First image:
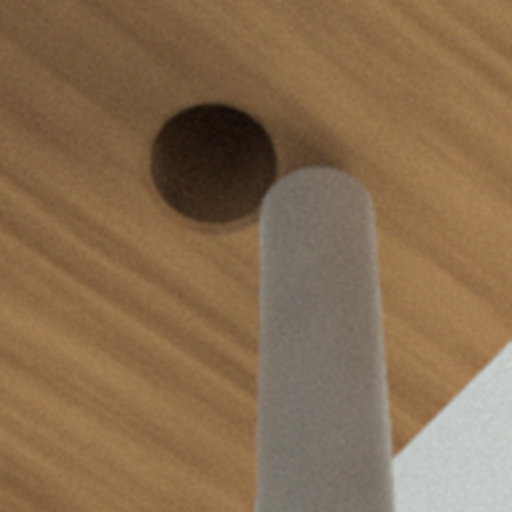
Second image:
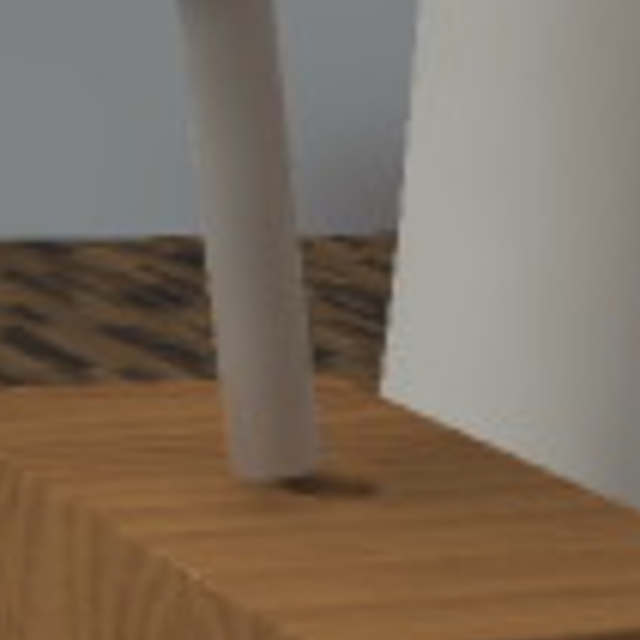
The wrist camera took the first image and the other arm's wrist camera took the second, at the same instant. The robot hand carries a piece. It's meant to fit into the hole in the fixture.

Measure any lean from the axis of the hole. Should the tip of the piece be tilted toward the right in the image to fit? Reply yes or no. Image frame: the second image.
no
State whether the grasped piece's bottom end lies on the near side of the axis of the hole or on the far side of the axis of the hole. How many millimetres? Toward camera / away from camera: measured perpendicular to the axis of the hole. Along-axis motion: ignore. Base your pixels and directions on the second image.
near side, 9.3 mm
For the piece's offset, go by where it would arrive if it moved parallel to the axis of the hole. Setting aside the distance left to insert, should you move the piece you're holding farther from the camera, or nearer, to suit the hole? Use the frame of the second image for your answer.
Farther
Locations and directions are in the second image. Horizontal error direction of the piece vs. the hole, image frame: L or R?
L
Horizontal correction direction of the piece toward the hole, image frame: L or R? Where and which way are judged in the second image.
R
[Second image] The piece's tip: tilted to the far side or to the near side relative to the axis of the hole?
near side
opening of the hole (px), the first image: [213, 168]
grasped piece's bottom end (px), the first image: [317, 208]
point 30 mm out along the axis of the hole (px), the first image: [196, 302]
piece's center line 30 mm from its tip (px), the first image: [323, 423]
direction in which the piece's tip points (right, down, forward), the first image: [0.00, -0.71, 0.70]
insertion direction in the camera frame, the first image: [0.00, -0.51, 0.86]
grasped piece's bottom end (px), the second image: [276, 472]
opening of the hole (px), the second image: [322, 482]
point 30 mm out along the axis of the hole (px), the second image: [356, 248]
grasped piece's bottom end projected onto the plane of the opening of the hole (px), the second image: [273, 495]
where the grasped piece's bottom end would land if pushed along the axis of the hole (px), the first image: [316, 197]
